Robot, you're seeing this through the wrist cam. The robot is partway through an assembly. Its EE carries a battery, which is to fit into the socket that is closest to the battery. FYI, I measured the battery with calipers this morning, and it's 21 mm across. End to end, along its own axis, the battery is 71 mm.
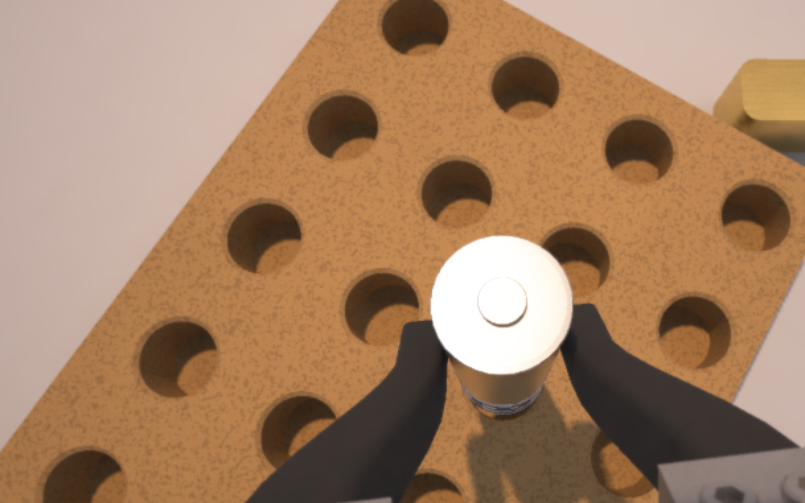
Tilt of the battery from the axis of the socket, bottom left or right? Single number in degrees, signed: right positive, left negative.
0.7

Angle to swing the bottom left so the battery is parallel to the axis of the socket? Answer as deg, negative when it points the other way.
0.7

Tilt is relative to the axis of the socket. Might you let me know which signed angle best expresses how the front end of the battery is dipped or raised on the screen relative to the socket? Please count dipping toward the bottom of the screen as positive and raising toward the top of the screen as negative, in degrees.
+5.1°

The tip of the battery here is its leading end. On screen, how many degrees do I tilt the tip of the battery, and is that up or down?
5.1°, up

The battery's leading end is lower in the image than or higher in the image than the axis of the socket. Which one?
higher

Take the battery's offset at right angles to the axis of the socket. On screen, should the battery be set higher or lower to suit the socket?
lower
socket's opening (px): [503, 382]
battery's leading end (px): [503, 370]
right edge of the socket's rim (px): [541, 382]
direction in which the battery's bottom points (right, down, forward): [-0.03, 0.30, 0.95]
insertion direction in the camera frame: [-0.04, 0.22, 0.97]
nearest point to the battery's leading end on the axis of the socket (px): [504, 378]
